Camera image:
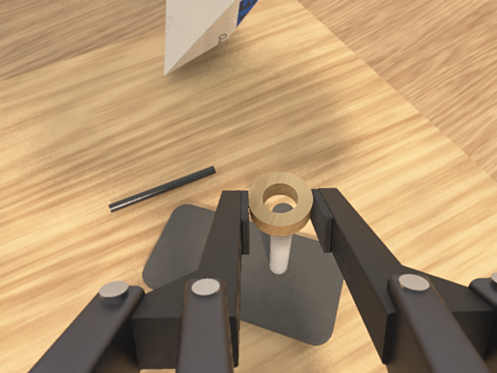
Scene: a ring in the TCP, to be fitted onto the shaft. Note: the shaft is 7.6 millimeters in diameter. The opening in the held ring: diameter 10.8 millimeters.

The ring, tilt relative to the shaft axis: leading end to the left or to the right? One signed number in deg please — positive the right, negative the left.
+2
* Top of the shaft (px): (283, 213)
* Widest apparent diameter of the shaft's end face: 24 px
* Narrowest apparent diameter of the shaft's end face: 21 px
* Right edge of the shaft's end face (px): (295, 214)
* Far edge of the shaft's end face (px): (284, 202)
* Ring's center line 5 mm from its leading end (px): (280, 200)
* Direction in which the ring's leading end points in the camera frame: [0.07, 0.57, 0.82]
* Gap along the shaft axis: 2 mm
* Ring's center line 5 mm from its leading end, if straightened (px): (280, 200)
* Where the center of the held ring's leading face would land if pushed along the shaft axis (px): (279, 212)
